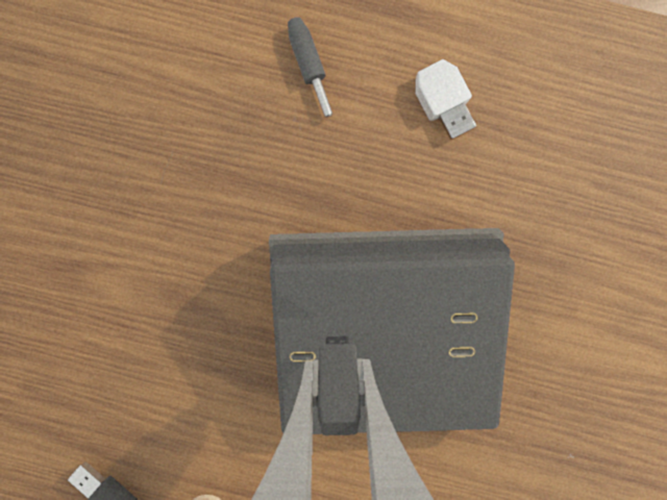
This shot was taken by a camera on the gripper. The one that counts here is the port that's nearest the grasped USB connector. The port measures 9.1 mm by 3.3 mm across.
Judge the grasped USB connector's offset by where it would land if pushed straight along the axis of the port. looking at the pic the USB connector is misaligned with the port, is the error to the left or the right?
to the right
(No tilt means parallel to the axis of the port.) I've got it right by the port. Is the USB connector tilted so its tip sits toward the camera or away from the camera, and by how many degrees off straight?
Tip toward the camera, 7°
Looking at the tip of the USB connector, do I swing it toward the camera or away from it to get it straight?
Away
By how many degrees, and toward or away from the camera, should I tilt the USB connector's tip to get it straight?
7 degrees, away from the camera.
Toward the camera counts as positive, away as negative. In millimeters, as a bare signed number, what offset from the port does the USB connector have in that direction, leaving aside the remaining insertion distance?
13
